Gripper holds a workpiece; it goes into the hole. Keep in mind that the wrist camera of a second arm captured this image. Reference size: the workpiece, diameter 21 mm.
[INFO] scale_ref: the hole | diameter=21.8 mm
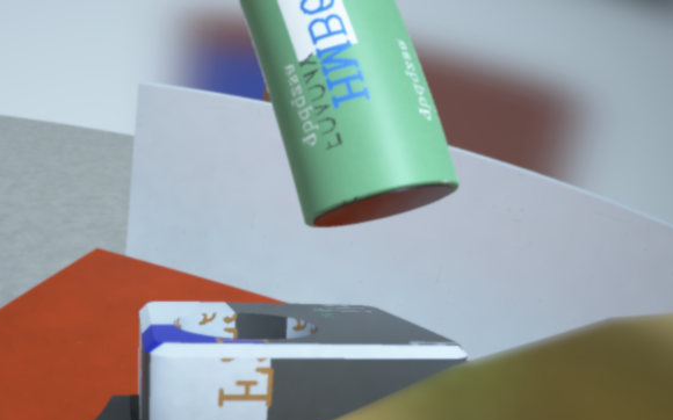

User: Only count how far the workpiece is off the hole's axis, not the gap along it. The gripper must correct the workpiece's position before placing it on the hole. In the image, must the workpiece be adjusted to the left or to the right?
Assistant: To the left
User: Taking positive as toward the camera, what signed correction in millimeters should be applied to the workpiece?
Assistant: -9 mm
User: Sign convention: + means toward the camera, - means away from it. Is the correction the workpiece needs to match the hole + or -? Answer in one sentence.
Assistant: The correction is -.
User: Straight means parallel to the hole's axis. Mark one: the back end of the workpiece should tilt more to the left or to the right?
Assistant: right
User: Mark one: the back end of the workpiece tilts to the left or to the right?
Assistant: left
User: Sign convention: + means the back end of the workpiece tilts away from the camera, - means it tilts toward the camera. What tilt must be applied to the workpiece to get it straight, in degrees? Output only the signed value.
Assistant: -9.9
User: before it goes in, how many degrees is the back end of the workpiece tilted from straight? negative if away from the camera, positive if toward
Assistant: -9.9°
